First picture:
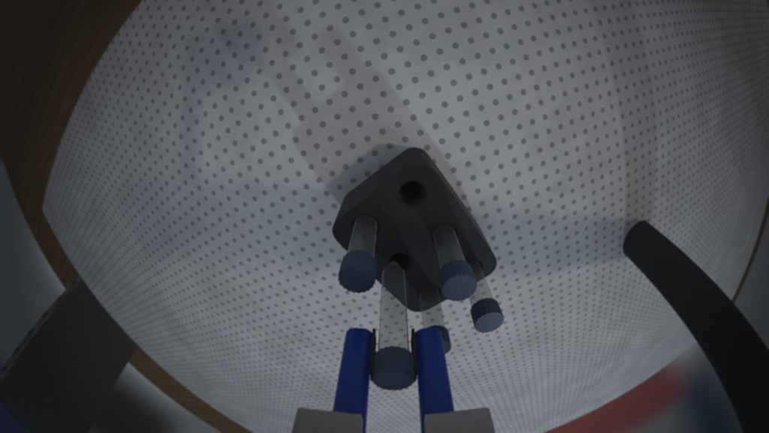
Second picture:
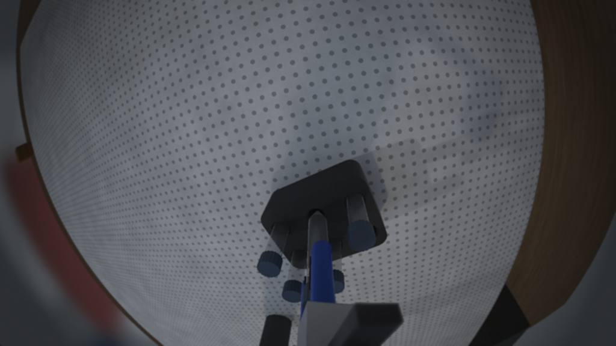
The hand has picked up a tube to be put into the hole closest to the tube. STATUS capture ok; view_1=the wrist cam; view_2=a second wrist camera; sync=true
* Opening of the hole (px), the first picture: [399, 263]
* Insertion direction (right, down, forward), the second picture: [0.06, -0.38, 0.92]

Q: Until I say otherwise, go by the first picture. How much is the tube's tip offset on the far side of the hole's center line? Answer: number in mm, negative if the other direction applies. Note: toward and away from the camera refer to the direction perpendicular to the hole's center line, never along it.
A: 0
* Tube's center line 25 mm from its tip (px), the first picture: [393, 285]
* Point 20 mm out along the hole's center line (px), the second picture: [314, 230]
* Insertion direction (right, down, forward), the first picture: [0.00, -0.45, 0.89]

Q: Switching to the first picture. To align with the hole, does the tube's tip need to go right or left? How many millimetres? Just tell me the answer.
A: 4 mm right

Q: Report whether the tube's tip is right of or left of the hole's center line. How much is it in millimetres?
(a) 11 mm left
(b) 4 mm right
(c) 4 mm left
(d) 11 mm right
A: c
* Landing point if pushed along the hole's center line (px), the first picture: [393, 263]
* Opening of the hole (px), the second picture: [316, 216]

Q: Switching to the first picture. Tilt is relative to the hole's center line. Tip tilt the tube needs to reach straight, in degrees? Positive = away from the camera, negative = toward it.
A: -3.8°
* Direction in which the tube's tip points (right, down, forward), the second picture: [0.00, -0.39, 0.92]
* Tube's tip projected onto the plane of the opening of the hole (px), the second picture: [317, 212]
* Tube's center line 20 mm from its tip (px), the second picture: [317, 226]
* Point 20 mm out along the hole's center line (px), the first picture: [400, 282]
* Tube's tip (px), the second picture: [317, 212]
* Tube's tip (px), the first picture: [393, 263]
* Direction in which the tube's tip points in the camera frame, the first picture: [0.00, -0.39, 0.92]
